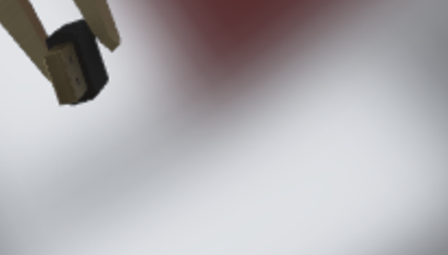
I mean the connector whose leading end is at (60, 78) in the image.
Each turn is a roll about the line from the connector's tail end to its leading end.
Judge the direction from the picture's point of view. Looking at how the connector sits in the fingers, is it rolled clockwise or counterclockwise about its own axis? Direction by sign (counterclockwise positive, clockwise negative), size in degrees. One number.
-24.5
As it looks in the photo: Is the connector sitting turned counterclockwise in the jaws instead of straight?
No
